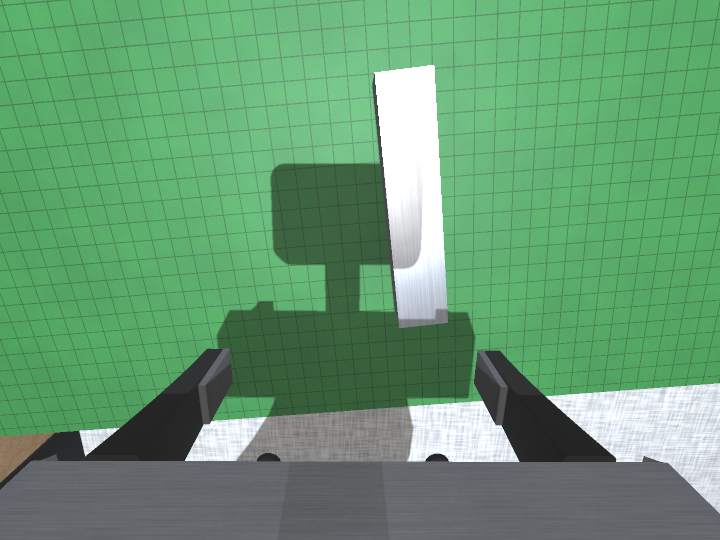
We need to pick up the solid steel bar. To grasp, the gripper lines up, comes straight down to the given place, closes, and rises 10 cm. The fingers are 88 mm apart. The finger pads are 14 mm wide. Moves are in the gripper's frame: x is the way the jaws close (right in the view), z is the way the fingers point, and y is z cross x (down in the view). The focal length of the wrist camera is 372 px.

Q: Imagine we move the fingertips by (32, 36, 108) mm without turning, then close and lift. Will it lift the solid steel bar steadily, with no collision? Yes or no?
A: No
